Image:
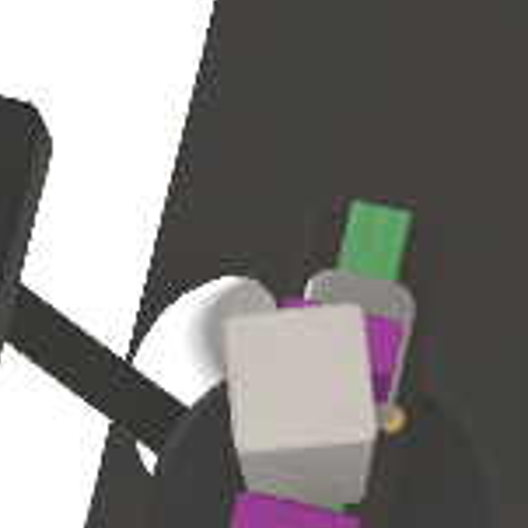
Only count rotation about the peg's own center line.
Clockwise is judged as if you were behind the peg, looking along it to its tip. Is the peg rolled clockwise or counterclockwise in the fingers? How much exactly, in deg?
clockwise, 19 degrees

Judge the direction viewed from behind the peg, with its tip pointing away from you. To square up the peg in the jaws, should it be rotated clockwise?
no

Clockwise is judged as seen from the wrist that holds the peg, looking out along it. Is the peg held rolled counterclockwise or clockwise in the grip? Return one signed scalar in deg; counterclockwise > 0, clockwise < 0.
-19

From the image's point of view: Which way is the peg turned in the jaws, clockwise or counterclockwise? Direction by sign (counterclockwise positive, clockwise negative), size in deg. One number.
19
